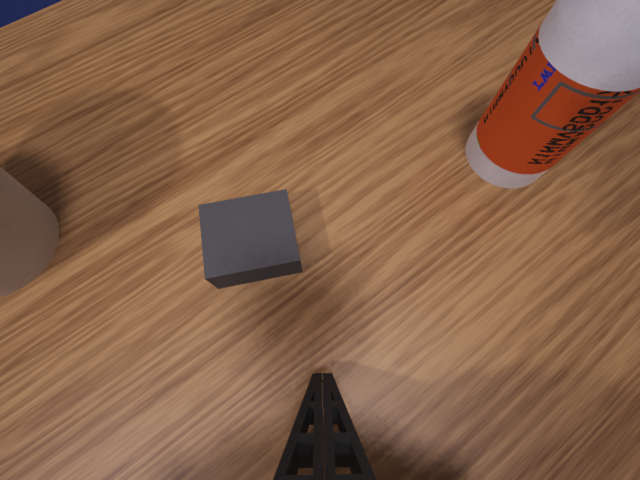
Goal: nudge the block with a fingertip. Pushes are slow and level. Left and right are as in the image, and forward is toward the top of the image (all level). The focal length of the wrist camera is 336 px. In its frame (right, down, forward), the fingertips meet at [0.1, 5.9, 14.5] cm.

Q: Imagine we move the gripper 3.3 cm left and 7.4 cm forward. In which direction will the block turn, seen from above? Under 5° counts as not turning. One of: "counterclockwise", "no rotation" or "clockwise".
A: counterclockwise

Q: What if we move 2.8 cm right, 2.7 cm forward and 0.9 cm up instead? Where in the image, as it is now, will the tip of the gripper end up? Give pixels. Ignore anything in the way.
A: [387, 310]
